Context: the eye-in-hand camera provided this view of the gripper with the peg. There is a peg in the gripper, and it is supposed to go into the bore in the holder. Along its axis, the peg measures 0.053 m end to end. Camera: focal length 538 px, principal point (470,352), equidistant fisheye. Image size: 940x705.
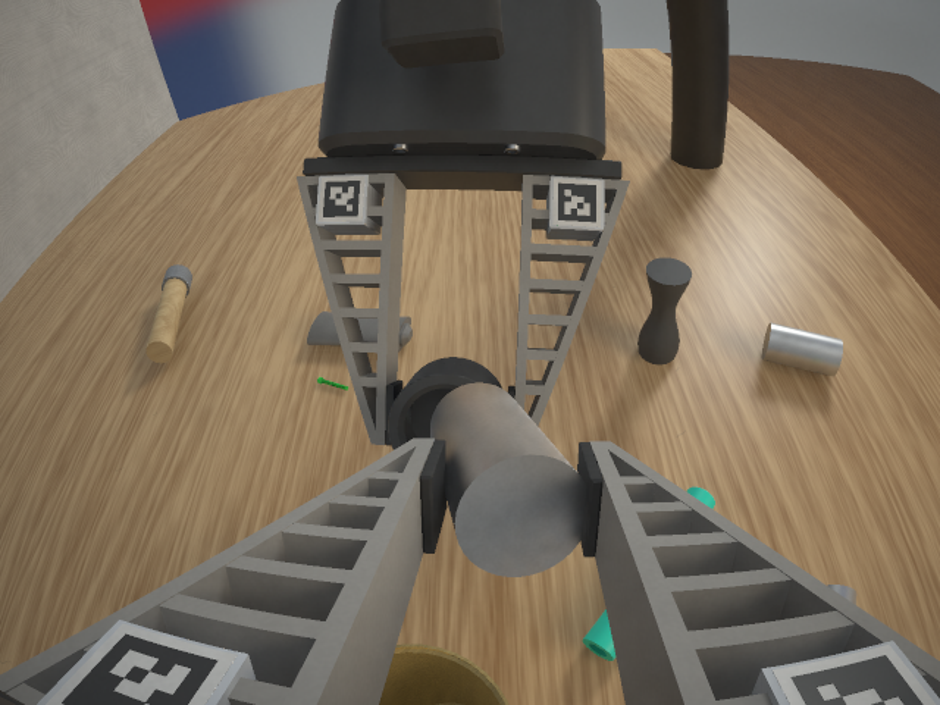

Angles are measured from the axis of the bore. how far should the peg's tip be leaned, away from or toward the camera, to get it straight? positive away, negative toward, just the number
-4°
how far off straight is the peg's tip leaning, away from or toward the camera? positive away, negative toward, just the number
+4°
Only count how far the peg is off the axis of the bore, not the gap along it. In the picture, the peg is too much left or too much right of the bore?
Too much right
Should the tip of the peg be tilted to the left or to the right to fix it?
The tip should be tilted to the right.
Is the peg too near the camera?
Yes
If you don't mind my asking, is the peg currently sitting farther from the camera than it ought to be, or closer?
closer
